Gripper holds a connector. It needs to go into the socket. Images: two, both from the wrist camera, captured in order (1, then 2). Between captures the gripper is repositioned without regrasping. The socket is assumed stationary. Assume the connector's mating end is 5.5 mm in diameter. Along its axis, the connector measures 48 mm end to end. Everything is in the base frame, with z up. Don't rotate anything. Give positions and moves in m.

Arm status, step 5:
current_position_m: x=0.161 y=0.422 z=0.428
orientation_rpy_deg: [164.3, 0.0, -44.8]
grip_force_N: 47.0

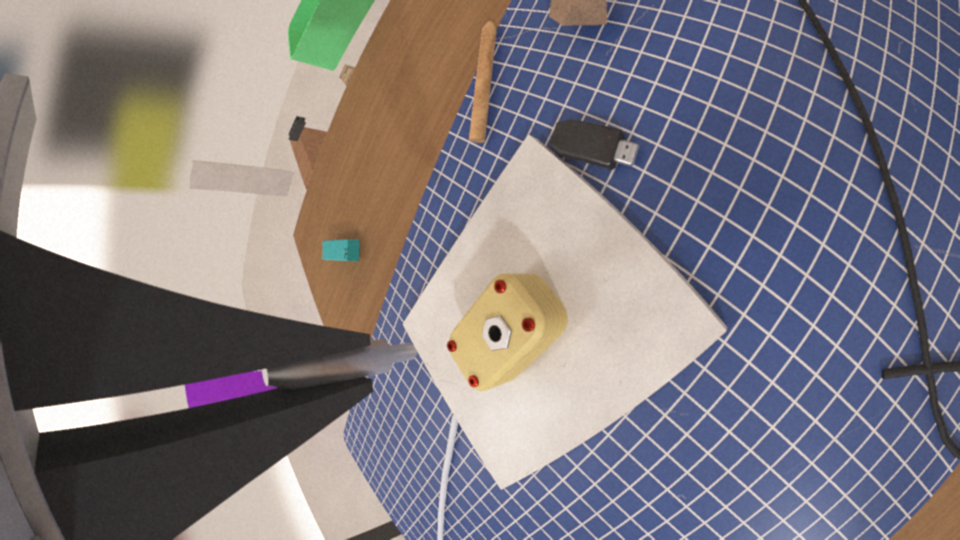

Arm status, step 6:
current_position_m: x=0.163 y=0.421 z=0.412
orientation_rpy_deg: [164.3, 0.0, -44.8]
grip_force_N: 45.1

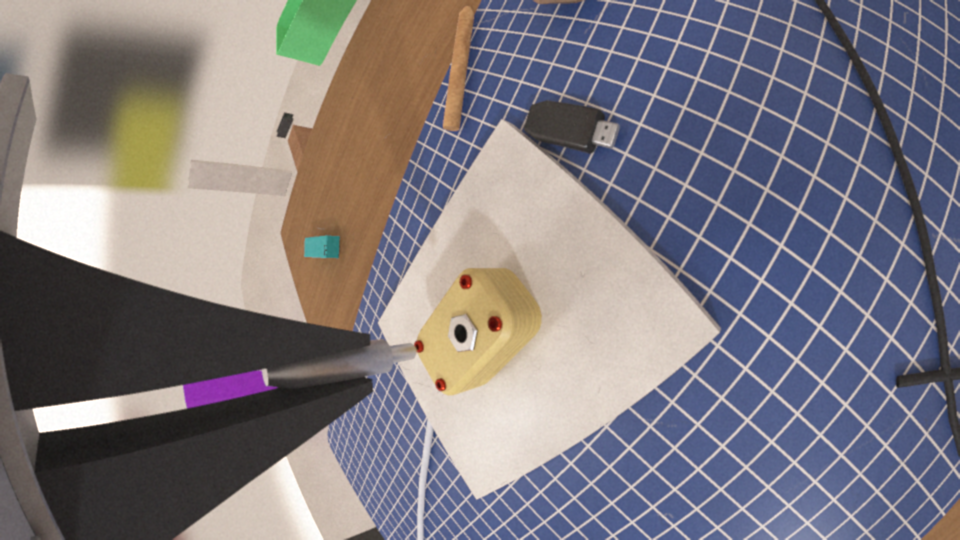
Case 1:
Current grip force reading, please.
45.1 N

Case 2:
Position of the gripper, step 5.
x=0.161 y=0.422 z=0.428
